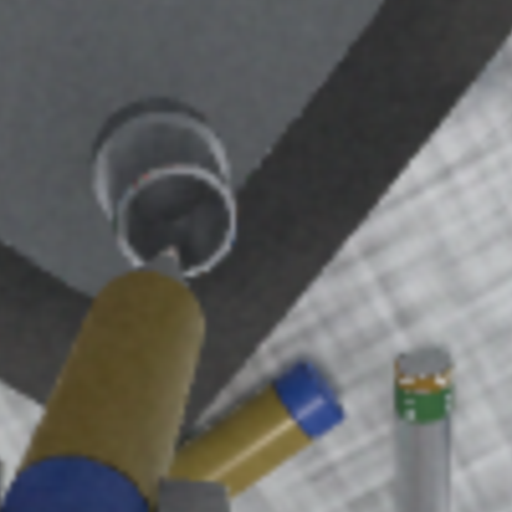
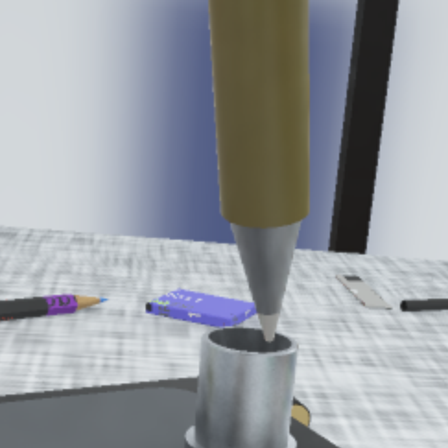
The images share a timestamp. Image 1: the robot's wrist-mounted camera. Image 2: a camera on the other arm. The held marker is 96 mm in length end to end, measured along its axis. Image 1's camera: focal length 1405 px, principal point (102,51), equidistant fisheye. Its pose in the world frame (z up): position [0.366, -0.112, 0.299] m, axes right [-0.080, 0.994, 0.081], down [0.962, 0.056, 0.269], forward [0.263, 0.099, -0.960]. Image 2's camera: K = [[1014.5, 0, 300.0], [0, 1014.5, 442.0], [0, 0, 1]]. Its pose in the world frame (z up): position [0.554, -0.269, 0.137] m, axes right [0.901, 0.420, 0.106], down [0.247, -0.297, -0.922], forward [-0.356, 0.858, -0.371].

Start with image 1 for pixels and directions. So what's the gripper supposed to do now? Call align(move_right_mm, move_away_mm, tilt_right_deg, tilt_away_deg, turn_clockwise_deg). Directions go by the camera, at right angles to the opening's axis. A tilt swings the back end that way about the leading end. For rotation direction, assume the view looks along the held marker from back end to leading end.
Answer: align(2.6, -4.3, 14, 6, 0)
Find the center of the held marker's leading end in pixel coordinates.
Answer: (171,252)
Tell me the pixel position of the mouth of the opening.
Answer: (177,223)
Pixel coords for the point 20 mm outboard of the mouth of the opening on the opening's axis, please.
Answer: (193,271)
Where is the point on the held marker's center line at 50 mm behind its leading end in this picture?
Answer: (125,382)
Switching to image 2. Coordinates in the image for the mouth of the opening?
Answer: (250,339)
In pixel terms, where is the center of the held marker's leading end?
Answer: (269,339)
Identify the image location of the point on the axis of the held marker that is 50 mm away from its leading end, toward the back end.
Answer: (262,110)
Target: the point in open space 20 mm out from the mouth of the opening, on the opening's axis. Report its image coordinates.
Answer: (258,250)
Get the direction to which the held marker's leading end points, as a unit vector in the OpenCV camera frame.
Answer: [0.01, 0.82, 0.58]
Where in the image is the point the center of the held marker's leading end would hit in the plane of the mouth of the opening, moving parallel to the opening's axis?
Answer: (268,345)
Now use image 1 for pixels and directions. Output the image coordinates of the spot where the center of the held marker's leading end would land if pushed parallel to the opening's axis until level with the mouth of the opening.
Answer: (170,249)
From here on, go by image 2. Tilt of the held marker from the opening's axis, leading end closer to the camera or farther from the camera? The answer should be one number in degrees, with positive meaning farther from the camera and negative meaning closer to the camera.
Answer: 13
